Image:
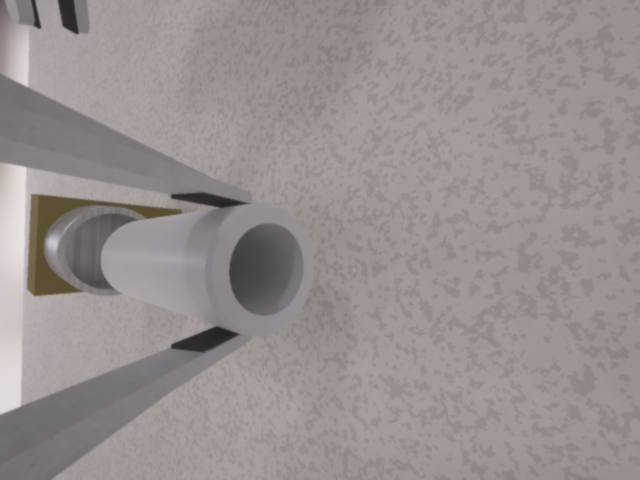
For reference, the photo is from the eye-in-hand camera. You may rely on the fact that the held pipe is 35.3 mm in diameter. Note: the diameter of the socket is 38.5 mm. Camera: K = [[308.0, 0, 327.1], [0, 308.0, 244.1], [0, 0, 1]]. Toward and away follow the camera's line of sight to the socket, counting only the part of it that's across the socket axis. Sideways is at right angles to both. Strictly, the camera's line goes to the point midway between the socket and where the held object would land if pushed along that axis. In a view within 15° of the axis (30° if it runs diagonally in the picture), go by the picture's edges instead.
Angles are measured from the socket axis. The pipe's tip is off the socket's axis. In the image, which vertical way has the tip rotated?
Down
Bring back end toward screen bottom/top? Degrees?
Toward screen bottom, 4°
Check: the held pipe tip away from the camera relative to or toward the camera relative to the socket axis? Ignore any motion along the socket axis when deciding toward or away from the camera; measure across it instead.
away
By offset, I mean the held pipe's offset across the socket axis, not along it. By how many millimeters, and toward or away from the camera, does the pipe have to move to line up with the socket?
3.4 mm toward the camera.
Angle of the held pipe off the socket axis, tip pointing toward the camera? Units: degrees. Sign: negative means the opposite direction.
-5
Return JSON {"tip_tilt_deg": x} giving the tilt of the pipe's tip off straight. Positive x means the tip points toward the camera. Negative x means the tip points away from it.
{"tip_tilt_deg": -5}
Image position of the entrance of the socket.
(115, 251)
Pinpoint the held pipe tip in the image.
(148, 258)
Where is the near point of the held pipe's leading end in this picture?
(104, 245)
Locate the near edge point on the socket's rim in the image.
(69, 237)
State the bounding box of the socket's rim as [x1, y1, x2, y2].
[66, 213, 155, 289]
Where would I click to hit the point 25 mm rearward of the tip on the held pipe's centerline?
(171, 260)
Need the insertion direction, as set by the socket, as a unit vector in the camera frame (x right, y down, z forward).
[-0.79, -0.10, 0.61]
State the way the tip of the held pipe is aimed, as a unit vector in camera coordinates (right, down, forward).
[-0.75, 0.00, 0.66]
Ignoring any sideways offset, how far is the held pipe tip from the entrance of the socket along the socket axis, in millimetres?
29.3 mm
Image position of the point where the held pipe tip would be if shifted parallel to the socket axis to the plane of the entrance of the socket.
(123, 251)
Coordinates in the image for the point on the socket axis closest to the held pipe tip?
(139, 259)
